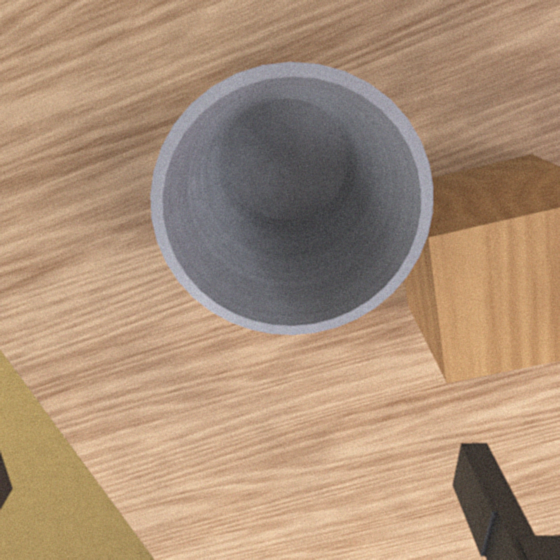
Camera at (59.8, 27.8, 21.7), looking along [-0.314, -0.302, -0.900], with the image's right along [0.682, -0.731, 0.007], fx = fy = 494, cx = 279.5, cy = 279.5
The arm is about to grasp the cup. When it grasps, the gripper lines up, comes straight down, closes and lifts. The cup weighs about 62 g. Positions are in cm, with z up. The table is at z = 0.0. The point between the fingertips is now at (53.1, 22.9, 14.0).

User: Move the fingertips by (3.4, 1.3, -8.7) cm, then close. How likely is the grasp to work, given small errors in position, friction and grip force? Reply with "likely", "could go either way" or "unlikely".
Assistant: likely

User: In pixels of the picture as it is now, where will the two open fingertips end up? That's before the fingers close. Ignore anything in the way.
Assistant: (147, 196) and (427, 194)

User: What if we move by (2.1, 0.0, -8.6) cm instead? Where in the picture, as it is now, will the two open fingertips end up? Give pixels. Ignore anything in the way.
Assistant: (154, 249) and (423, 247)

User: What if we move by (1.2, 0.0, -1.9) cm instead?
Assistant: (69, 381) and (468, 378)

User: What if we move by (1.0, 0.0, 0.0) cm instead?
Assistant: (31, 441) and (494, 437)
